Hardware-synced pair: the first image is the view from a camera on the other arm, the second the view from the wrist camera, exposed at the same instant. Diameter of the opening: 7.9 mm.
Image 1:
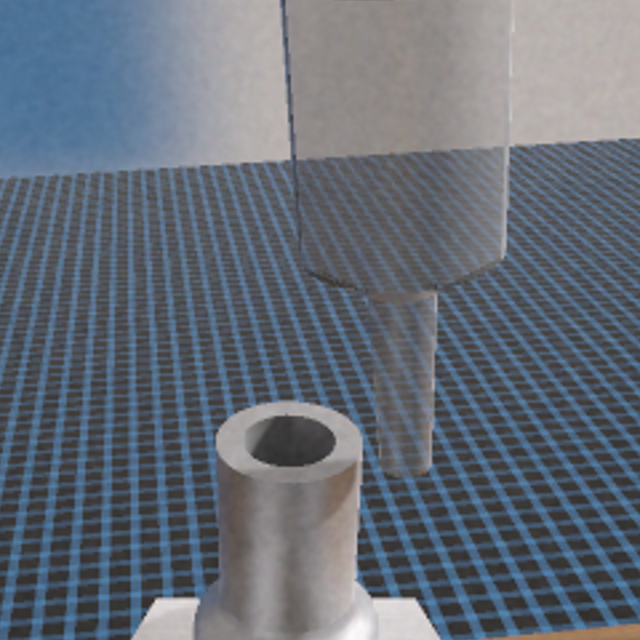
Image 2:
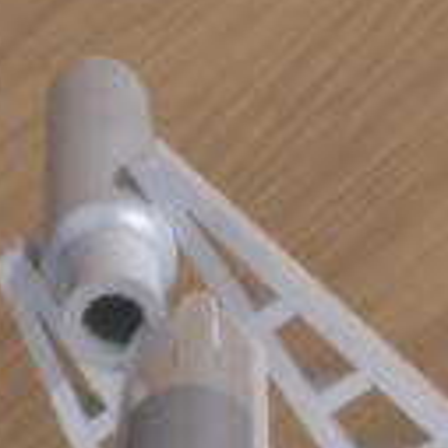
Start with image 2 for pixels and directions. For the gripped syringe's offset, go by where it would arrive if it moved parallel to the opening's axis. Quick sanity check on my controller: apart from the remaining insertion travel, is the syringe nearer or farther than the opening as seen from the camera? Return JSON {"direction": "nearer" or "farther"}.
{"direction": "nearer"}
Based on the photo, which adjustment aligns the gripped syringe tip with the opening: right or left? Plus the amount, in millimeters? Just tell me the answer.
10 mm left
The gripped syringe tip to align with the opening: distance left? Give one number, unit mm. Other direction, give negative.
+10
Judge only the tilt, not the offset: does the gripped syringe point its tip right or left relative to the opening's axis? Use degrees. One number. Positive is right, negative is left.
+5.6
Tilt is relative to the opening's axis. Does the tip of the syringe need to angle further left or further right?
Further left
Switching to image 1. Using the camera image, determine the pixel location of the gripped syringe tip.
(405, 463)
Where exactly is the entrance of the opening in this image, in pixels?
(289, 440)
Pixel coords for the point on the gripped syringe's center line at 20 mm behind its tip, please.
(400, 227)
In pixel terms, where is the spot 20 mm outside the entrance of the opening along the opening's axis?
(292, 214)
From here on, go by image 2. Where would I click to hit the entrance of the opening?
(113, 324)
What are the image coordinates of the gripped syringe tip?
(199, 306)
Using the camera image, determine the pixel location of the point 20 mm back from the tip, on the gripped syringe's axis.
(194, 376)
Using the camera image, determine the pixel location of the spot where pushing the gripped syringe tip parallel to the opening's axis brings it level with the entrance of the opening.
(198, 305)
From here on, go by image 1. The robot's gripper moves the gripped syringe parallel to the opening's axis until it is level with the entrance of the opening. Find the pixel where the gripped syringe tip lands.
(405, 467)
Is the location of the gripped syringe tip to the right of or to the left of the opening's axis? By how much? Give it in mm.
10 mm right
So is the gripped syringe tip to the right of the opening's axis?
yes
